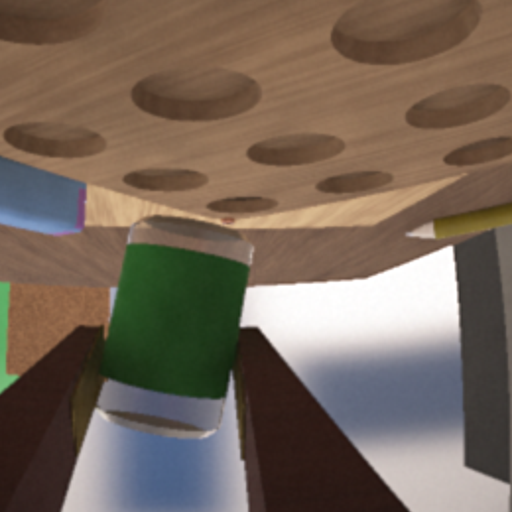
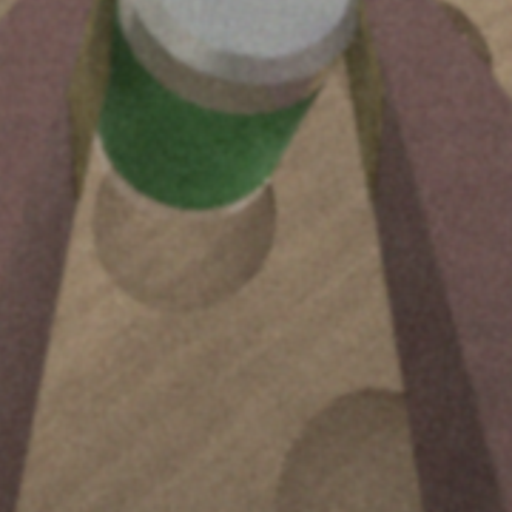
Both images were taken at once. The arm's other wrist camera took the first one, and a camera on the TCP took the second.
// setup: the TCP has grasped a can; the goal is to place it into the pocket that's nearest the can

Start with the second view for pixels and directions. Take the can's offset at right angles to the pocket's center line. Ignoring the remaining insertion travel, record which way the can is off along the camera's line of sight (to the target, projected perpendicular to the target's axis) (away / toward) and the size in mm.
Toward, 1 mm
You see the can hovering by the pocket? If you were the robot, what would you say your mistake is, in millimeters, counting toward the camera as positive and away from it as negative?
+1 mm
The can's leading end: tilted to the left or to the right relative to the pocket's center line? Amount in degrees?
left, 11°
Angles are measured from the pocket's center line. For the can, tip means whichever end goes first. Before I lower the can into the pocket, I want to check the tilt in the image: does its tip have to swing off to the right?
Yes
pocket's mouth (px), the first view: (196, 97)
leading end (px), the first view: (193, 229)
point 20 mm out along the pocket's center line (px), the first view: (197, 178)
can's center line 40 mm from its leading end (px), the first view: (157, 410)
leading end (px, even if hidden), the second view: (186, 134)
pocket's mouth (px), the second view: (184, 213)
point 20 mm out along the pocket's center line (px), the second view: (181, 163)
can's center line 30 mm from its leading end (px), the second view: (227, 26)
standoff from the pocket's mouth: 32 mm
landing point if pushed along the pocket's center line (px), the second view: (191, 218)
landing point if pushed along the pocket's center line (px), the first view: (192, 95)
